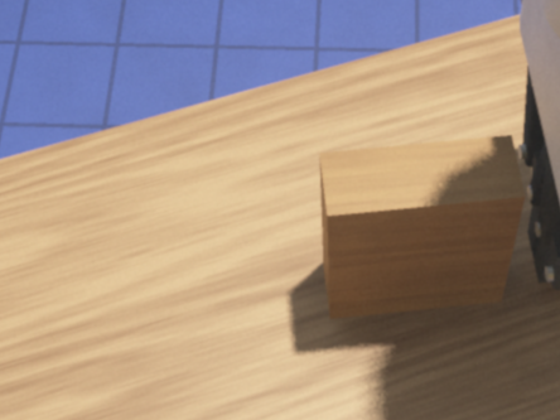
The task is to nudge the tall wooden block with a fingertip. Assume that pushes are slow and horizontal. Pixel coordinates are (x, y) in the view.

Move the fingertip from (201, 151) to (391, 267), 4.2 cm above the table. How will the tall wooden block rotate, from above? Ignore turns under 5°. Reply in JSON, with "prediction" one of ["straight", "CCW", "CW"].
{"prediction": "CCW"}
